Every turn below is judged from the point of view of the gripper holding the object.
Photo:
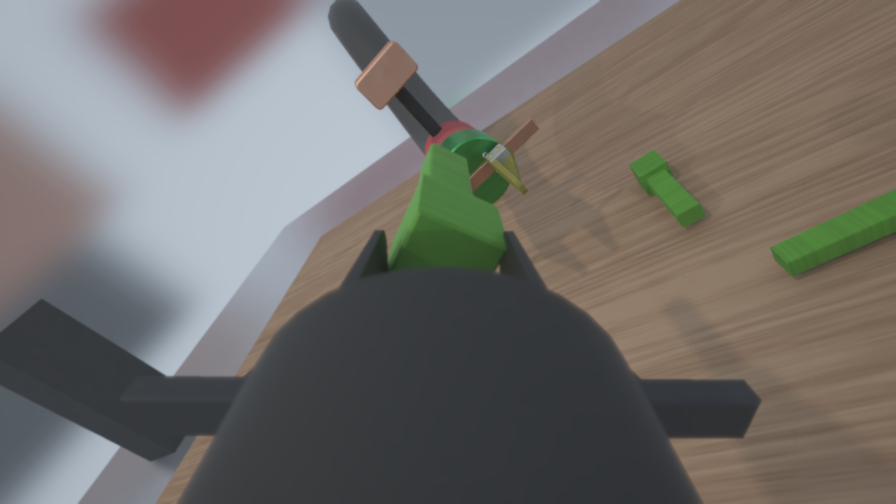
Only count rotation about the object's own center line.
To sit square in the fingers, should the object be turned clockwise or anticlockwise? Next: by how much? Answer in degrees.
24° anticlockwise
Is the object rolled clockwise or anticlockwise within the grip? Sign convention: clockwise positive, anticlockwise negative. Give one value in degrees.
24
